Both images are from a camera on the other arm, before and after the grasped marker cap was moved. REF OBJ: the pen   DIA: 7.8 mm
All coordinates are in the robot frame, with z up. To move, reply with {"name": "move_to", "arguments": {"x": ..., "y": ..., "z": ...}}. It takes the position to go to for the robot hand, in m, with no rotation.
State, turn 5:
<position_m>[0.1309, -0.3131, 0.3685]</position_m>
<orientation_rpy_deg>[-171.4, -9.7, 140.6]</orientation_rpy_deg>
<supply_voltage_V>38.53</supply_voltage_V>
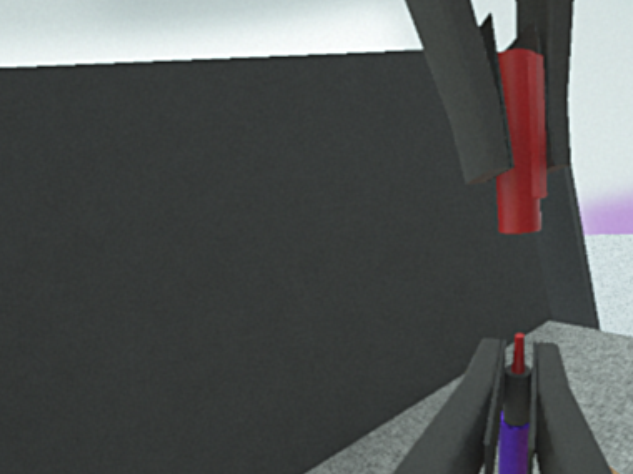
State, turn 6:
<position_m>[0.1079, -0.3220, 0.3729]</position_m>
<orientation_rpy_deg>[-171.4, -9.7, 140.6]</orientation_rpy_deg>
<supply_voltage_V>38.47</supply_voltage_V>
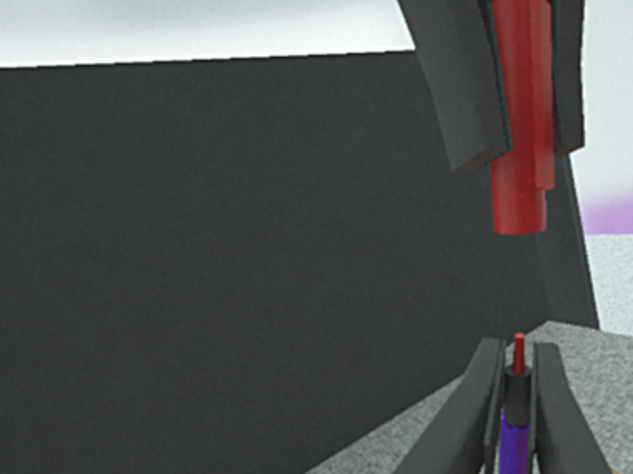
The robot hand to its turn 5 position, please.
{"name": "move_to", "arguments": {"x": 0.1309, "y": -0.3131, "z": 0.3685}}

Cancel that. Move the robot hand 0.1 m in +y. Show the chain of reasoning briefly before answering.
Now at [0.1079, -0.3220, 0.3729]
Move by [0.0000, 0.1000, 0.0000]
x: 0.1079 + 0.0000 = 0.1079
y: -0.3220 + 0.1000 = -0.2220
z: 0.3729 + 0.0000 = 0.3729
Final answer: {"name": "move_to", "arguments": {"x": 0.1079, "y": -0.2220, "z": 0.3729}}
